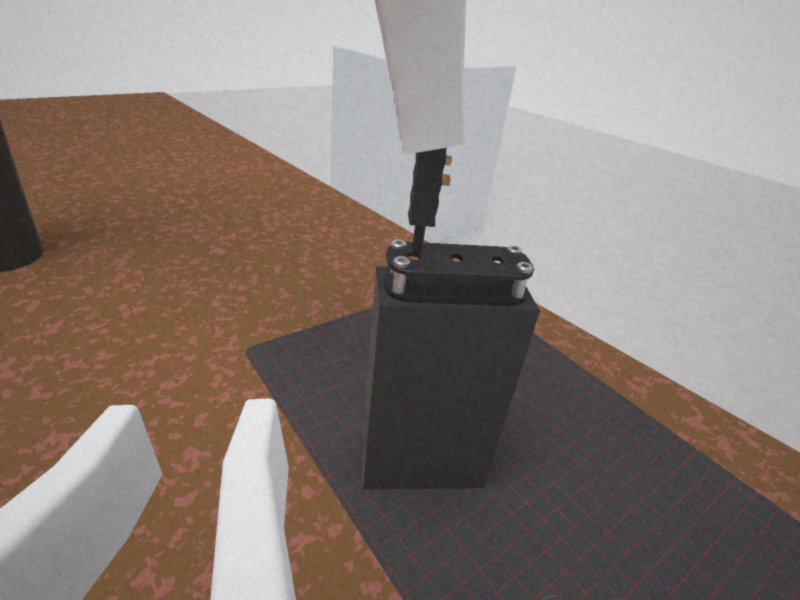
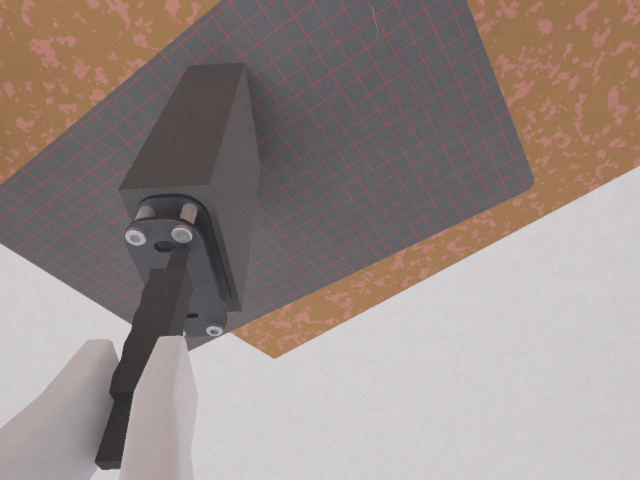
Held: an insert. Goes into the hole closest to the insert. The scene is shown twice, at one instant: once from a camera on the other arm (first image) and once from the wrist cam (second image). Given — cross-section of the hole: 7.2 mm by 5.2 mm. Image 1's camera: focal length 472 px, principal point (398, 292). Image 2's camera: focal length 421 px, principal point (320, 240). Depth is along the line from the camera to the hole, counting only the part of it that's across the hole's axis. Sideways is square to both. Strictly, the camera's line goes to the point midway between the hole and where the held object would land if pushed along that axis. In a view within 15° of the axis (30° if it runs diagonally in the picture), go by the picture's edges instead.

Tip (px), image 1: (417, 247)
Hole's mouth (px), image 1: (414, 255)
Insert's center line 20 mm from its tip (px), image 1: (423, 203)
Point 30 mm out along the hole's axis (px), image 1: (422, 187)
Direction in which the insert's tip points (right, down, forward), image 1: [-0.11, 0.84, 0.54]
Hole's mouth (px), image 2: (164, 246)
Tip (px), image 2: (180, 252)
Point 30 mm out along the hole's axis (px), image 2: (139, 317)
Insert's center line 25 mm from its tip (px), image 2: (163, 310)
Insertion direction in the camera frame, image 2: [-0.04, -0.66, 0.75]
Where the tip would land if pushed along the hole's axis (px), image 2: (181, 249)
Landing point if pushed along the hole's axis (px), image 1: (416, 250)

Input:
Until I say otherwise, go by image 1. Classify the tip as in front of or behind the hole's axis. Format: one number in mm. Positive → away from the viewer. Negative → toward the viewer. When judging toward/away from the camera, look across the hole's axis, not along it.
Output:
5.4

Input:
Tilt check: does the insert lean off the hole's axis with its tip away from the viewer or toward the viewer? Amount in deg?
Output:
0 degrees

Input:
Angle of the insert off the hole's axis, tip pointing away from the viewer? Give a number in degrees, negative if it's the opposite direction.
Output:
0

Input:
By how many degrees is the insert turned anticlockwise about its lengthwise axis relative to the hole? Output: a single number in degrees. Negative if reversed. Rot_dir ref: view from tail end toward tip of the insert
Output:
-2

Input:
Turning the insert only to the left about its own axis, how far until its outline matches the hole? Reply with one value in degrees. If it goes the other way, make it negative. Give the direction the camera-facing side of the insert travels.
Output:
-2
